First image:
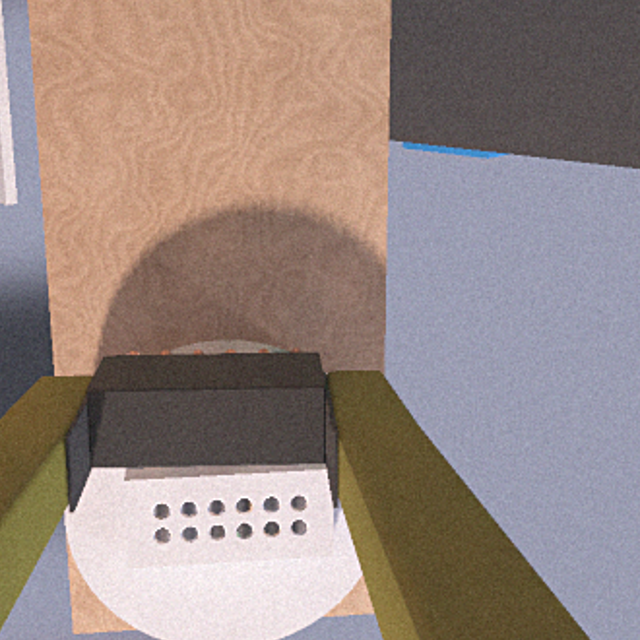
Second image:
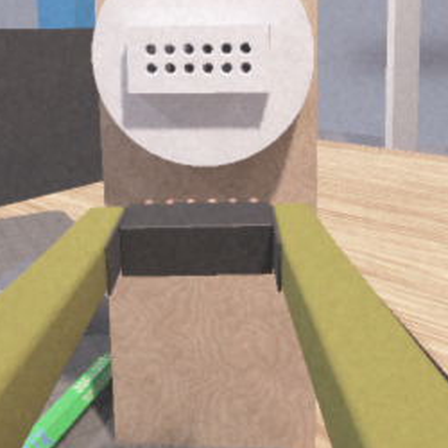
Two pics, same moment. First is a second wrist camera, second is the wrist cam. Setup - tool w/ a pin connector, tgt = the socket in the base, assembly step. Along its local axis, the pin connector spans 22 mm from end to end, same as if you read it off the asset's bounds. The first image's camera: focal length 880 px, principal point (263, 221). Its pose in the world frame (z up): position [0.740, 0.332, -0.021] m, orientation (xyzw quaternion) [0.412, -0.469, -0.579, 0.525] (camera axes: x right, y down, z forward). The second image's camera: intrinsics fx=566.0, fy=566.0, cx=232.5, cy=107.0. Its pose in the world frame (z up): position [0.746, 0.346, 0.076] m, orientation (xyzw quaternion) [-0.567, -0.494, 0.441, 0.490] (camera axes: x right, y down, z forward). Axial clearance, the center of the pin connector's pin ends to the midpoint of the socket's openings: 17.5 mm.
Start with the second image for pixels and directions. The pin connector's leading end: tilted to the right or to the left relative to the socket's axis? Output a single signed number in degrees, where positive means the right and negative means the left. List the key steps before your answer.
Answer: Leading end at (201, 212)
20 mm back along its center line: (197, 247)
If it were straight, that would be at (190, 243)
The difference has a component of 7.3 px to the right
At about 4.74 px/mm, that's 7.3 / 4.74 = 1.5 mm
Its rear end leans asin(1.5 / 20) = 4° that way, so its leading end points to the left
Final answer: -4

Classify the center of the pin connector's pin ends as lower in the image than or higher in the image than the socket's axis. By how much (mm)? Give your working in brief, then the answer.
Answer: Leading end at (201, 212), socket at (198, 59)
Gap along the axis ≈ 17.5 mm
Pushed straight in, it lands at (209, 192)
Its miss has a component of 133.4 px toward the bottom of the picture
Scale that way ≈ 3.64 px/mm
Offset = 133.4 / 3.64 = 36.6 mm
Final answer: 36.6 mm lower

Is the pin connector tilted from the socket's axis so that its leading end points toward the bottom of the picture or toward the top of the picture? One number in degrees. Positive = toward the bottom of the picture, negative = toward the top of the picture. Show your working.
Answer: Leading end at (201, 212)
20 mm back along its center line: (197, 247)
If it were straight, that would be at (190, 243)
The difference has a component of 4.0 px toward the bottom of the picture
At about 4.58 px/mm, that's 4.0 / 4.58 = 0.9 mm
Its rear end leans asin(0.9 / 20) = 3° that way, so its leading end points toward the top of the picture
Final answer: -3

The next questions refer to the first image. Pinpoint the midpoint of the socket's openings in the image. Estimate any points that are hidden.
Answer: (230, 519)

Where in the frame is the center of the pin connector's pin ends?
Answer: (215, 370)

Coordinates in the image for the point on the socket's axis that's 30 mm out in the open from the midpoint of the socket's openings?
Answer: (240, 627)

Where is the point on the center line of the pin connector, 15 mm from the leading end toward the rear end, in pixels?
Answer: (210, 407)

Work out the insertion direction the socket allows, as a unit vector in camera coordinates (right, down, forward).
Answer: [-0.08, -0.22, 0.97]

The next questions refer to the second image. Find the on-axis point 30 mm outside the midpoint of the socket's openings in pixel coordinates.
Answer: (179, 66)

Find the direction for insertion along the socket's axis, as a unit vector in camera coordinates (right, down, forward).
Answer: [0.07, -0.13, 0.99]

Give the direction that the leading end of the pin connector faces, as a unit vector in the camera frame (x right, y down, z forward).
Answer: [-0.01, -0.18, 0.98]

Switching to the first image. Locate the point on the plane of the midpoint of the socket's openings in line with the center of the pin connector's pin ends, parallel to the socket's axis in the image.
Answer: (212, 332)
